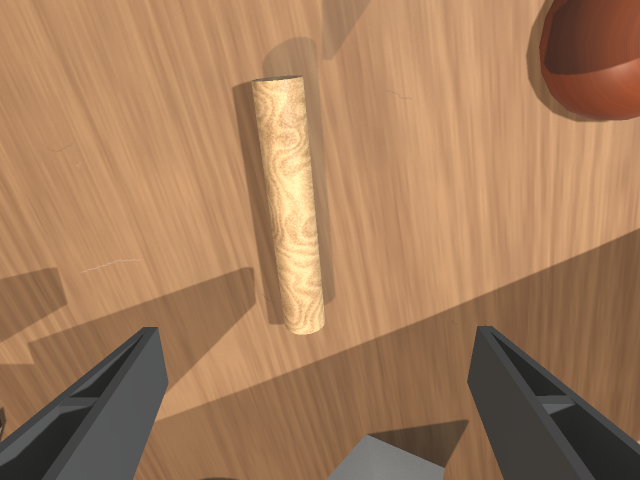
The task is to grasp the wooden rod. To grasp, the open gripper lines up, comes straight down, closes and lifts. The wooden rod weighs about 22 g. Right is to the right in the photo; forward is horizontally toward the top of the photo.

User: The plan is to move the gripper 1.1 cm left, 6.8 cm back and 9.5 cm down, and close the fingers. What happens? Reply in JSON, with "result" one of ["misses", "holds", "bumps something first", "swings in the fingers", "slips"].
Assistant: {"result": "misses"}

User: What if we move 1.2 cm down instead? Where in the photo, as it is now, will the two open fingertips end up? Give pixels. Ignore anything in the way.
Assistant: [178, 328] and [459, 327]

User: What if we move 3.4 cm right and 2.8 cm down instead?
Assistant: [301, 295] and [551, 294]
